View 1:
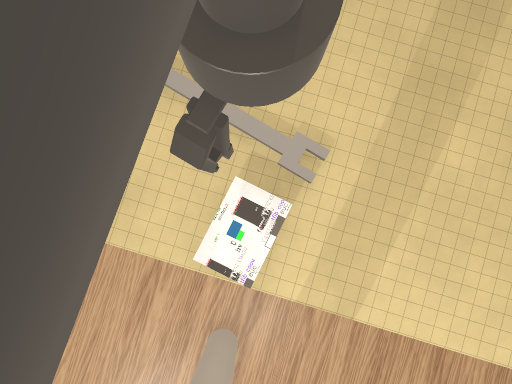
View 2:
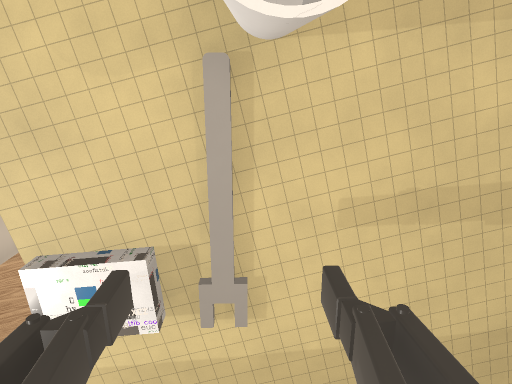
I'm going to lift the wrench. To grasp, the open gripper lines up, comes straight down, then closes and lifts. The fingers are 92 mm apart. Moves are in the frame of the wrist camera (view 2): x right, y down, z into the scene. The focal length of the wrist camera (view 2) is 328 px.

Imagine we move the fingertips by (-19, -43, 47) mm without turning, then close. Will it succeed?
No

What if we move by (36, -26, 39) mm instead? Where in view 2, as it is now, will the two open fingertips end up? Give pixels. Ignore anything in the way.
(216, 225) and (368, 223)

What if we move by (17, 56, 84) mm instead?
(198, 330) and (322, 327)

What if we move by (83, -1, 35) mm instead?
(294, 268) and (448, 265)

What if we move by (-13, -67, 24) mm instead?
(124, 155) and (289, 153)
